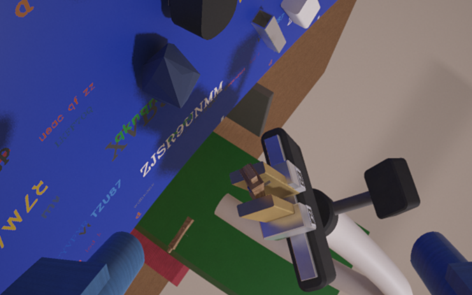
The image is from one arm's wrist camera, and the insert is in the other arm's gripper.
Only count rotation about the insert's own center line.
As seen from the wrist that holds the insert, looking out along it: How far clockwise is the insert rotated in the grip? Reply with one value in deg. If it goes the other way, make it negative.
19.2

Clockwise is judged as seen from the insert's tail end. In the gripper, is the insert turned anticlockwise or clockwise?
Clockwise

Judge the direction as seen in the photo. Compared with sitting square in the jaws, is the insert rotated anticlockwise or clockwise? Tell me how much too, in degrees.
Anticlockwise, 19.2°

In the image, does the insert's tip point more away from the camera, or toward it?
Toward

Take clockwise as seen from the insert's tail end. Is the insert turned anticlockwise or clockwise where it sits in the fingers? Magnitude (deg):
Clockwise, 19.2°
